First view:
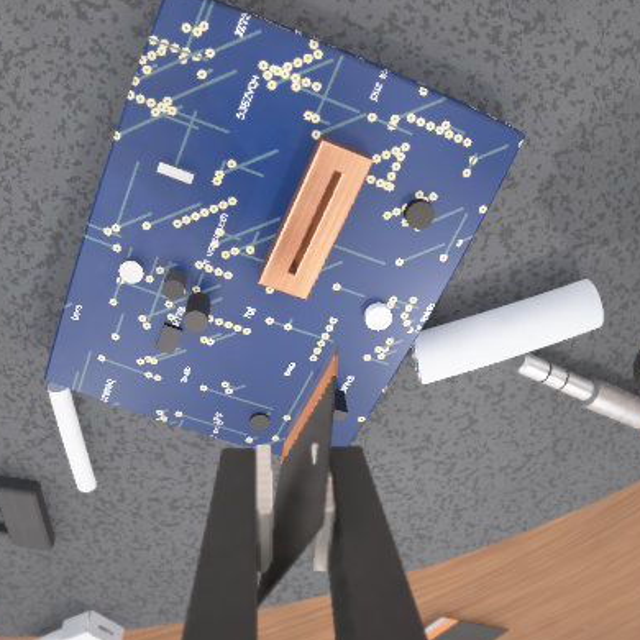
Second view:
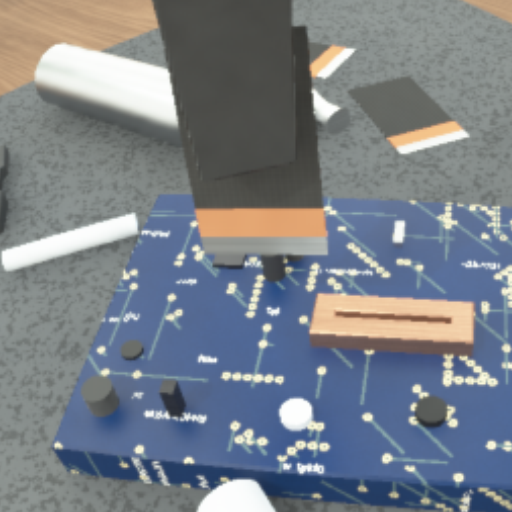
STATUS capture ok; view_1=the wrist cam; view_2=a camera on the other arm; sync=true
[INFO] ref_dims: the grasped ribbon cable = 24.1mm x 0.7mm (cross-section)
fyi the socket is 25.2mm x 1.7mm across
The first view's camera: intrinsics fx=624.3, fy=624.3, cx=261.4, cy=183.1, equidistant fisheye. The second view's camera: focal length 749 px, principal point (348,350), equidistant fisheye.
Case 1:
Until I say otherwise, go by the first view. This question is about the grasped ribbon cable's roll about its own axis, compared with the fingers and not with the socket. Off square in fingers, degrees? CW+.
+22°
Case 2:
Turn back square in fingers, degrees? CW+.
-22°
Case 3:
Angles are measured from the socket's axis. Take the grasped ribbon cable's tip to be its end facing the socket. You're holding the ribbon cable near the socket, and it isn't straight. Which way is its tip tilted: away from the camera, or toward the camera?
away
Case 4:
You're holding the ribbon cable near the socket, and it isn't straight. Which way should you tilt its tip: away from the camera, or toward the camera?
toward
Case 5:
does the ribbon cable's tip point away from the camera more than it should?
yes
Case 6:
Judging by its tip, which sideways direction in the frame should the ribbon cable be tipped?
Left
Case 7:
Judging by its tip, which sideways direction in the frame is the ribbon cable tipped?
Right
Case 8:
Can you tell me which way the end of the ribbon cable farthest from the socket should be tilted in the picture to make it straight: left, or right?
Right
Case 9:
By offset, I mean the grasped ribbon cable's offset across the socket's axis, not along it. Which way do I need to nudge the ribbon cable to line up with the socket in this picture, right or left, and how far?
Right, 6 mm
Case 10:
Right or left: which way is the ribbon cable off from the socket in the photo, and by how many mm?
Left, 6 mm
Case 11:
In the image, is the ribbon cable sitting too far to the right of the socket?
No
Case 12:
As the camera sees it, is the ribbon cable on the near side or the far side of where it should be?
the far side
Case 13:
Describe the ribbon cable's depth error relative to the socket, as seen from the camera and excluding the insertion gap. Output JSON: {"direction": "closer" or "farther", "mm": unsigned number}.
{"direction": "farther", "mm": 24}
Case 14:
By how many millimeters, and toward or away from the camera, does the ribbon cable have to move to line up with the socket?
24 mm toward the camera.
